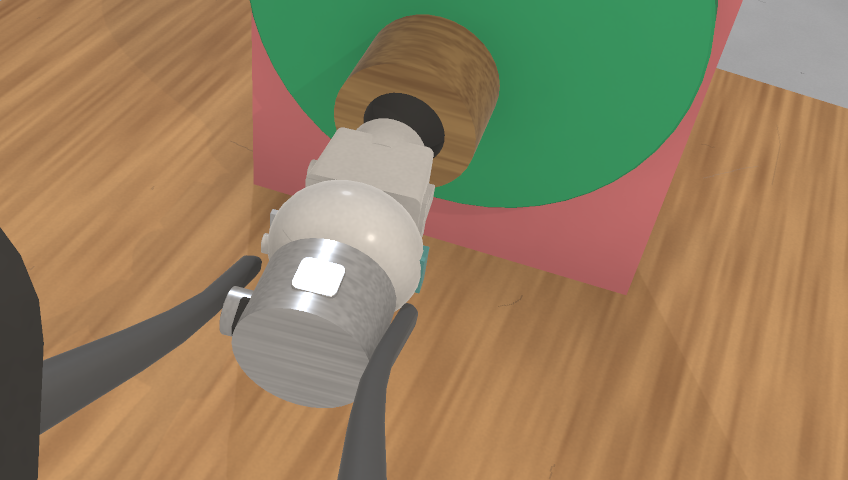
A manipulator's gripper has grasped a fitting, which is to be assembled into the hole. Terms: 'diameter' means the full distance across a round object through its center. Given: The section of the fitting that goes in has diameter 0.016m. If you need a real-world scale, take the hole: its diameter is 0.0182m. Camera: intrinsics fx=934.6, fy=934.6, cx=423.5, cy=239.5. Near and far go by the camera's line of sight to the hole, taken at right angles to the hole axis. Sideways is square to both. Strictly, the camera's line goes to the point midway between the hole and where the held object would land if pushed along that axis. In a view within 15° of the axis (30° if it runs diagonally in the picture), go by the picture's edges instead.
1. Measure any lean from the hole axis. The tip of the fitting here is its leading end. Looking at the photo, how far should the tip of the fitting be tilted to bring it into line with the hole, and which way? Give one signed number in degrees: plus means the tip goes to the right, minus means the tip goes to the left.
4°
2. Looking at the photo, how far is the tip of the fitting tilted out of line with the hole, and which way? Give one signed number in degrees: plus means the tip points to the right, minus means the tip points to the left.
-4°
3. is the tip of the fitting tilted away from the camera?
yes
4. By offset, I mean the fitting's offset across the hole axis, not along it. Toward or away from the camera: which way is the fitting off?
Toward the camera
